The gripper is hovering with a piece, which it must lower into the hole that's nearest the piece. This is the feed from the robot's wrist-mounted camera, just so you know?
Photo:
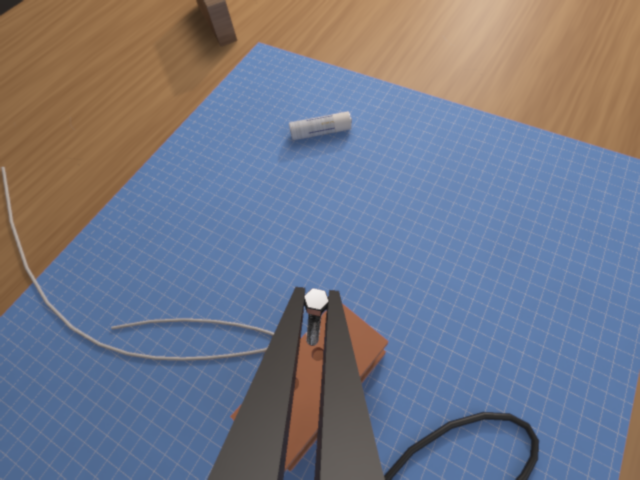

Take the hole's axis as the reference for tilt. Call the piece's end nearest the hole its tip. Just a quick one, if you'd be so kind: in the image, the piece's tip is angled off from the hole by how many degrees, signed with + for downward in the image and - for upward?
+9°

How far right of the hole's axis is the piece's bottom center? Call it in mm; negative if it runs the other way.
0.0
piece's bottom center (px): [312, 340]
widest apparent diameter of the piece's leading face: 12 px
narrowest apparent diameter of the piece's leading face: 11 px
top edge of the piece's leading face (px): [312, 334]
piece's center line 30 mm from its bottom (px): [315, 310]
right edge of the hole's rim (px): [324, 353]
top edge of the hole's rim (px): [318, 347]
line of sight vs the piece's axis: 24°
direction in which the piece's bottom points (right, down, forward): [-0.07, 0.62, 0.78]

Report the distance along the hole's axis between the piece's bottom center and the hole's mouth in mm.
Can't tell exactly from nearly end-on: probably 24 to 46 mm. A side view would settle it.
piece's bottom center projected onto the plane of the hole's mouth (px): [318, 353]
